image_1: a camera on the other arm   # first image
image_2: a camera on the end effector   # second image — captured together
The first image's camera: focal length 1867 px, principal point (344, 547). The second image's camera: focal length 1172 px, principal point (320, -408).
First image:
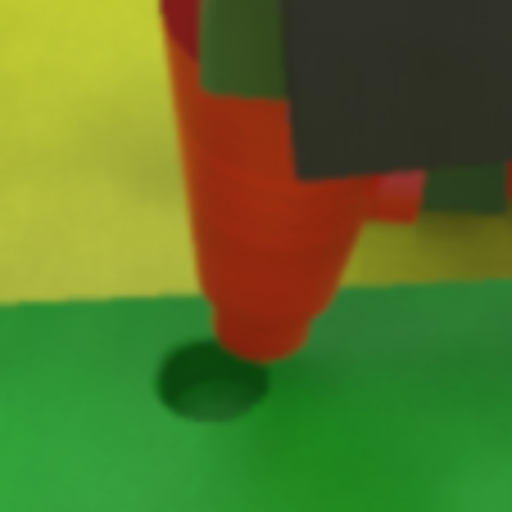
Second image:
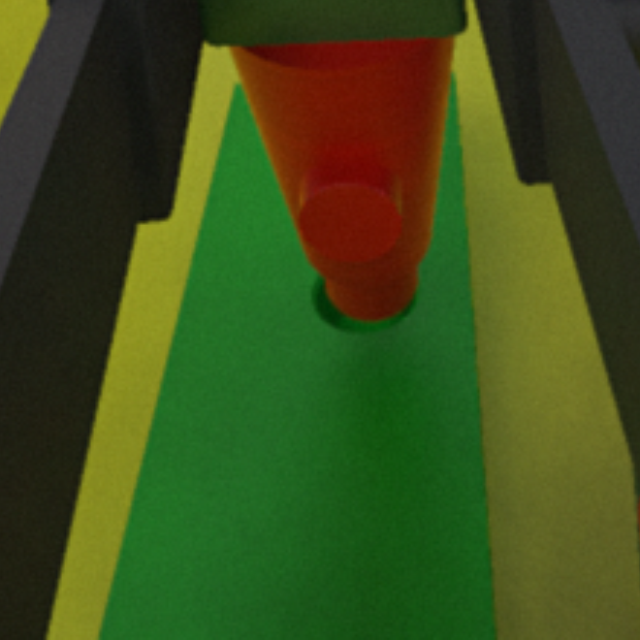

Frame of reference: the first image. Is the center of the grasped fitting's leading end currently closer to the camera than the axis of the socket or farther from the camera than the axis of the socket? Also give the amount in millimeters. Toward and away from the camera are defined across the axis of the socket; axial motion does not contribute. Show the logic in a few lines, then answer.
The first image: lower end at (260, 326), socket at (212, 375)
The second image: lower end at (372, 281), socket at (365, 290)
Let g be the gap along the axis, d the offset away from the first image's camera, and s the offset to the right in the first image
s ≈ 5.5 mm
In the first image it looks 4.4 mm out along the axis: 0.66 g + 0.75 d - 0.02 s = 4.4
In the second image it looks 0.8 mm across the axis (right is positive): 1.0 d - 0.02 s = 0.8
Solving: g = 5.8 mm, d = 0.9 mm
Final answer: farther, 0.9 mm

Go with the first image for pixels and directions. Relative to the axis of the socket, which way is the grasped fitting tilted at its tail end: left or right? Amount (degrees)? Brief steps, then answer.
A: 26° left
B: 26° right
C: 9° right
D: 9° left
Lower end at (260, 326)
20 mm back along its center line: (279, 179)
If it were straight, that would be at (244, 181)
The difference has a component of 35.7 px right
At about 10.74 px/mm, that's 35.7 / 10.74 = 3.3 mm
Its tail end leans asin(3.3 / 20) = 9° that way, so its lower end points left
Final answer: C

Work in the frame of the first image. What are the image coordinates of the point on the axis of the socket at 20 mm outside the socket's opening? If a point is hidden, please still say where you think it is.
(192, 238)

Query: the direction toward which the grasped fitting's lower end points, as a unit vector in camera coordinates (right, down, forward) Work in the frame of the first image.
[-0.13, 0.60, 0.79]

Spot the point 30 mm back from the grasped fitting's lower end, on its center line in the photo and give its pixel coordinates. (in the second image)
(346, 58)

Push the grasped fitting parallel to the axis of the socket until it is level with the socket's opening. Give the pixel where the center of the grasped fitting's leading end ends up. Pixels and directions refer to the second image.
(377, 326)

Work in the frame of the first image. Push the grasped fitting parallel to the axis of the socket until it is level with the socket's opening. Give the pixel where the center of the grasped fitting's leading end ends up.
(264, 362)
